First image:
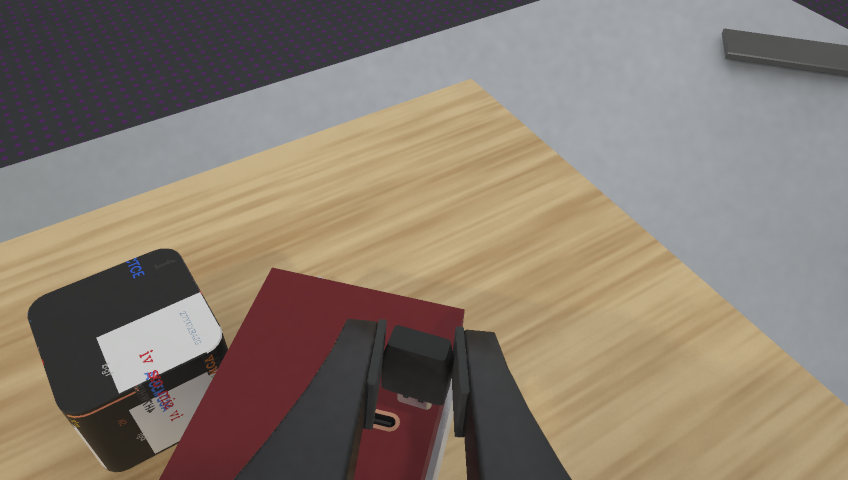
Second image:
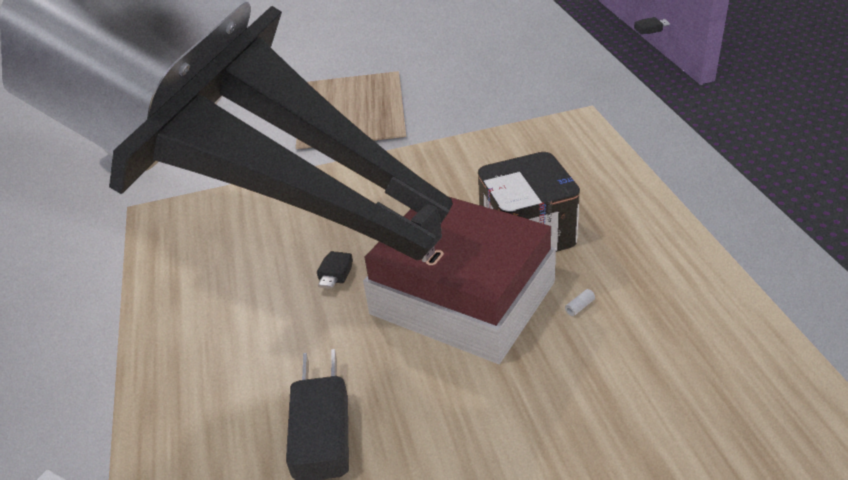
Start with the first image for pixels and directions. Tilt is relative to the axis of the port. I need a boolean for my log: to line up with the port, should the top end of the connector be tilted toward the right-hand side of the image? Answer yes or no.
no
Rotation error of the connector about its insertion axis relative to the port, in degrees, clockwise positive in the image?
+3
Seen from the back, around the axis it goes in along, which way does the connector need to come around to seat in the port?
Counterclockwise
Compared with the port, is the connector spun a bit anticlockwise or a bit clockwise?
clockwise
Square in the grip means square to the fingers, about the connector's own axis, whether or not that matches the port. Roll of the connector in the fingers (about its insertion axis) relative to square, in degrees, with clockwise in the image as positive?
14°
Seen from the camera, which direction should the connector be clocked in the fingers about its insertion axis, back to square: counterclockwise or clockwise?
counterclockwise
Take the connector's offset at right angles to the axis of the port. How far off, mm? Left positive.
-9 mm
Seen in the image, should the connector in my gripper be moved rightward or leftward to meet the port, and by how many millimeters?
Leftward, 9 mm
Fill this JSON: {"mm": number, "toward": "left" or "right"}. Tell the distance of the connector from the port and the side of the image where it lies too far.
{"mm": 9, "toward": "right"}
